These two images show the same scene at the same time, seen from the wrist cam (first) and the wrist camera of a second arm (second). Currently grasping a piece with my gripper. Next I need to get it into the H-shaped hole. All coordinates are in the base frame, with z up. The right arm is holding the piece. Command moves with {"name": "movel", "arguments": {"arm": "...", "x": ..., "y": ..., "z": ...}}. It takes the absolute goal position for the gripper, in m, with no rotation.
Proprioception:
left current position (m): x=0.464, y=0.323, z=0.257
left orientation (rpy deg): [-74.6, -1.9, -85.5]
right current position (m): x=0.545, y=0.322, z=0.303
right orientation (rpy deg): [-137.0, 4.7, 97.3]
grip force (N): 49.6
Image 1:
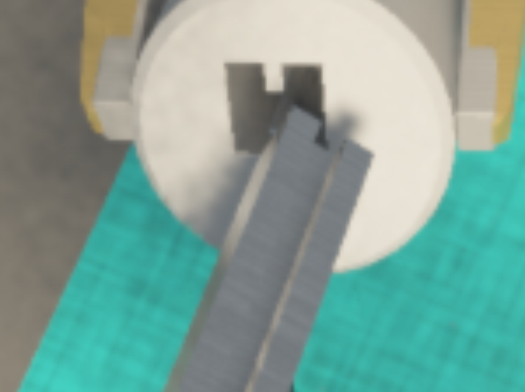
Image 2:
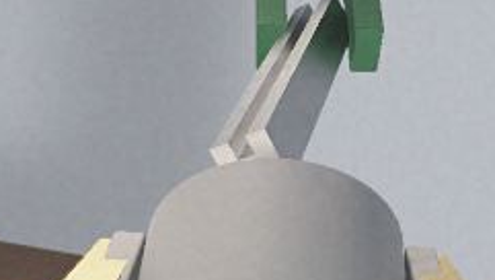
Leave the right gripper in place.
{"name": "movel", "arguments": {"arm": "right", "x": 0.545, "y": 0.322, "z": 0.303}}
